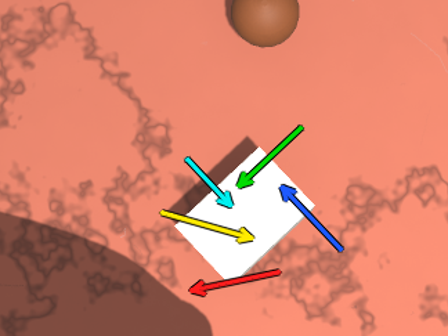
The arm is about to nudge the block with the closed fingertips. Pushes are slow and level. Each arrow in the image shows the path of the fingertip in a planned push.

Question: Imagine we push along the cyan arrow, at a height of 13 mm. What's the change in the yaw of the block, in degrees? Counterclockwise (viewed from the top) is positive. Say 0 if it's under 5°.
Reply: 0
